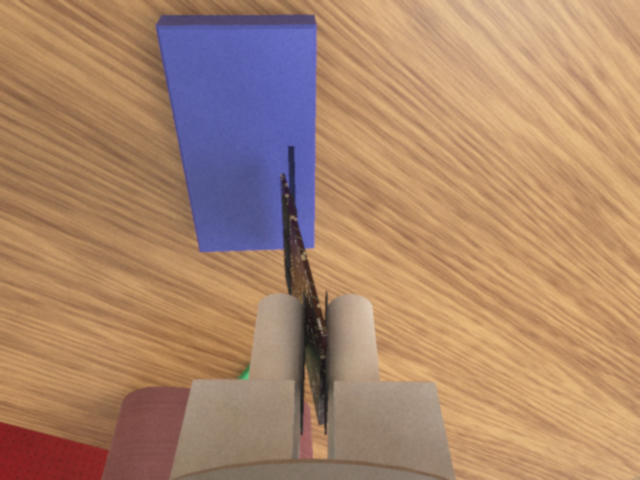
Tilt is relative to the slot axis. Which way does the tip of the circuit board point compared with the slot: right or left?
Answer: Left
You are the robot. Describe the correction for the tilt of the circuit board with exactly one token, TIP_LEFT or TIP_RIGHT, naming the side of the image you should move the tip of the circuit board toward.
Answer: TIP_RIGHT
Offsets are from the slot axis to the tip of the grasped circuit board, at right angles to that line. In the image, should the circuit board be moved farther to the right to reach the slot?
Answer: Yes
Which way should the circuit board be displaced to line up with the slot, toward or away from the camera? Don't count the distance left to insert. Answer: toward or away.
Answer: toward
